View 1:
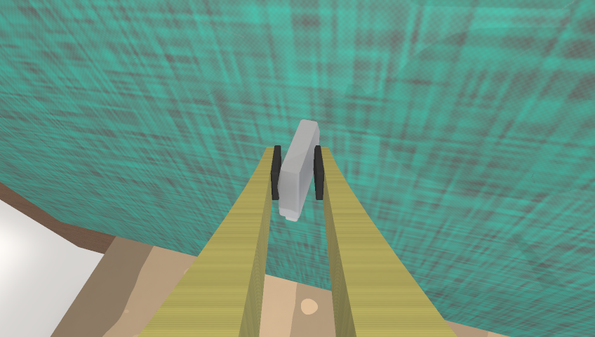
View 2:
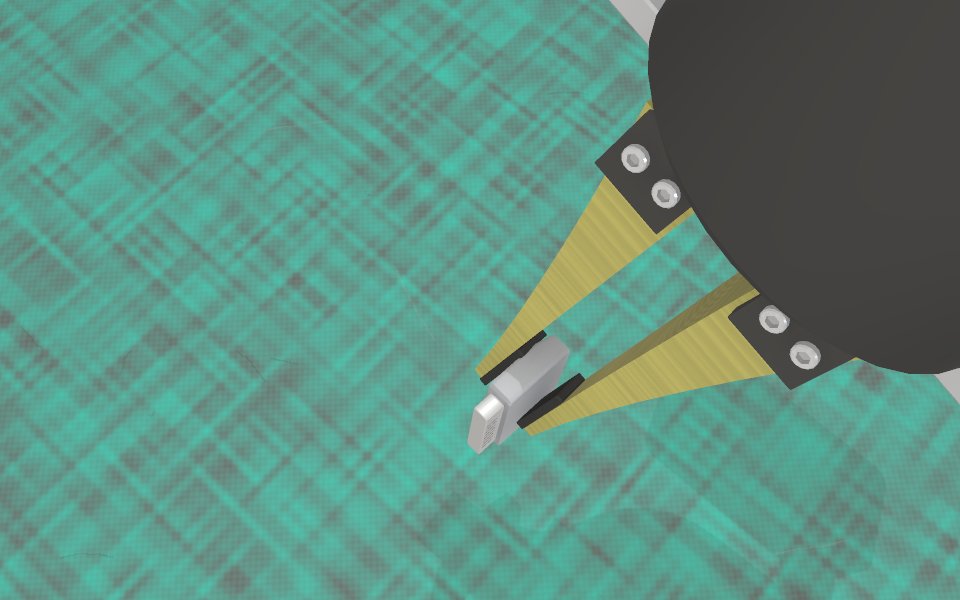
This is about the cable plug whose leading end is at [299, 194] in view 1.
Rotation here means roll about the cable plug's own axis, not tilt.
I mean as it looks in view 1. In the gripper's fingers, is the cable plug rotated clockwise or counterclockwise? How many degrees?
16° clockwise

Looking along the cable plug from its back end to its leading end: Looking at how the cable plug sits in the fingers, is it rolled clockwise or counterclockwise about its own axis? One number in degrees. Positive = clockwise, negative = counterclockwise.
16

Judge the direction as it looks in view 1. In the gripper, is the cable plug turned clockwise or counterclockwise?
clockwise

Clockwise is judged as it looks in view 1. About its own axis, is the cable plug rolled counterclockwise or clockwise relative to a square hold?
clockwise
